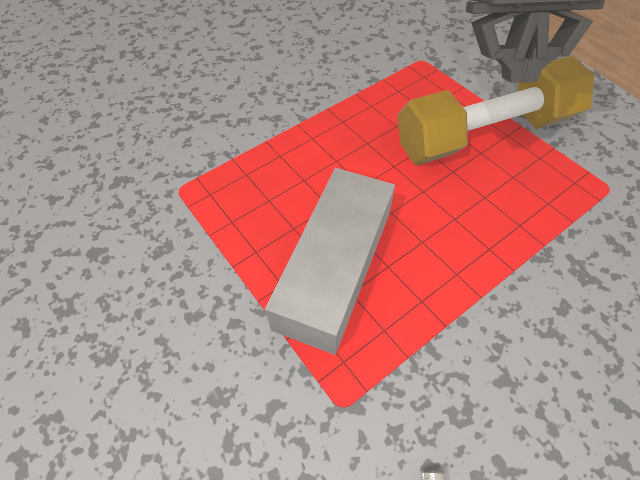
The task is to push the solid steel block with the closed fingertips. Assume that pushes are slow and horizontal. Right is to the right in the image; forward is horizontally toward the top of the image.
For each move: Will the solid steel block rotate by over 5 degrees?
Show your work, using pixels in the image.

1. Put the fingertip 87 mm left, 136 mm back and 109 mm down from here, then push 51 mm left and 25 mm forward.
Center of mass: (335, 255)
Path: (395, 318) to (328, 288)
Looking along the push, its line passes 33 mm left of the center of mass.
Pushing on the left turns it clockwise.
Answer: Yes
